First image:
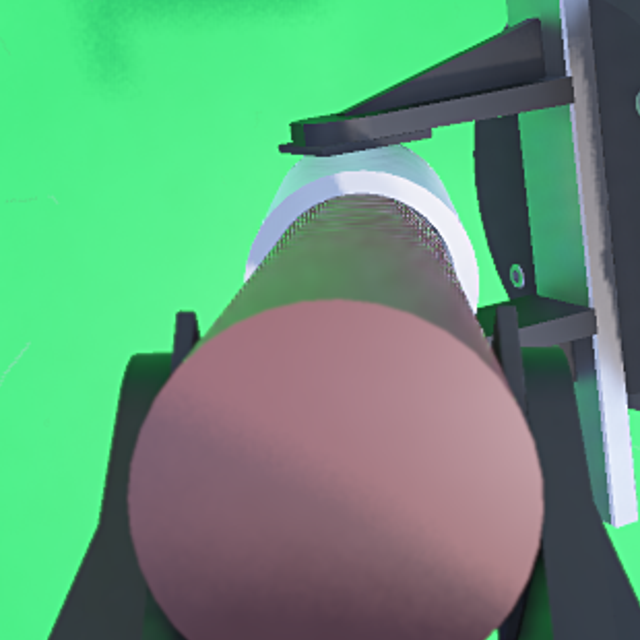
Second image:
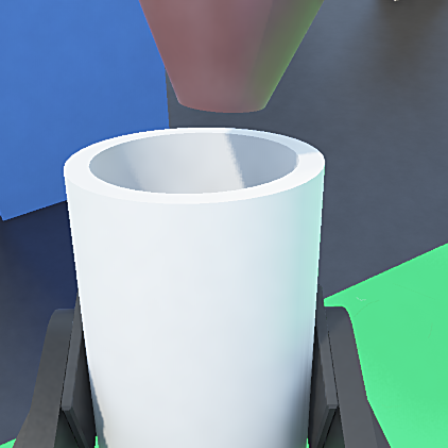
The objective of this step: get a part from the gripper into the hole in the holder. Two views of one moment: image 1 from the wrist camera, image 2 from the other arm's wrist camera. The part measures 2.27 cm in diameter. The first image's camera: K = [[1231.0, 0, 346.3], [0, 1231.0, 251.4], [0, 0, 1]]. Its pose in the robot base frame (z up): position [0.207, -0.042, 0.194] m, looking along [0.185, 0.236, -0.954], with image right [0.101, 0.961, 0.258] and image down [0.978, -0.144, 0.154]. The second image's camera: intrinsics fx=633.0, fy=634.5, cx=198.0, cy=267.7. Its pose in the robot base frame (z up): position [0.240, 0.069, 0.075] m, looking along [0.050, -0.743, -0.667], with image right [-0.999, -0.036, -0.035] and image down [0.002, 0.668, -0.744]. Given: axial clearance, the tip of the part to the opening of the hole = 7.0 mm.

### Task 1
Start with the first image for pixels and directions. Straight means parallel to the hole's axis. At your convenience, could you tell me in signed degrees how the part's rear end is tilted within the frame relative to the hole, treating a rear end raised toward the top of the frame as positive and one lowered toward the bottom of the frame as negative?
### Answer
+4°
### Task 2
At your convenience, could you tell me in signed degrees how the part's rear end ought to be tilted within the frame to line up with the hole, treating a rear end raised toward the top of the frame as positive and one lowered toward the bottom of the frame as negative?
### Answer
-4°
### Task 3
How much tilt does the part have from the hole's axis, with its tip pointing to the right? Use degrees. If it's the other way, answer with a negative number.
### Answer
1
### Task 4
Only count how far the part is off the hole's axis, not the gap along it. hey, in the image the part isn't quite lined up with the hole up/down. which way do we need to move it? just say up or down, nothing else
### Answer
down
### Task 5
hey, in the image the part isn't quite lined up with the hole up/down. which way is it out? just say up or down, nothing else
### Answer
up
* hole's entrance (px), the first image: [361, 287]
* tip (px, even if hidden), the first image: [361, 272]
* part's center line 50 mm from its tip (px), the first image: [353, 342]
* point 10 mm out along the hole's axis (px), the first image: [361, 304]
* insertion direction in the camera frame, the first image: [0.01, -0.19, 0.98]
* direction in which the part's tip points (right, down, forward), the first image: [0.03, -0.11, 0.99]
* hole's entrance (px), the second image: [194, 158]
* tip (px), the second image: [221, 103]
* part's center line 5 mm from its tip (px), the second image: [224, 60]
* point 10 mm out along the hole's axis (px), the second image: [191, 77]
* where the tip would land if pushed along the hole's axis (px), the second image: [222, 159]
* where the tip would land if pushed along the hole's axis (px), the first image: [361, 261]
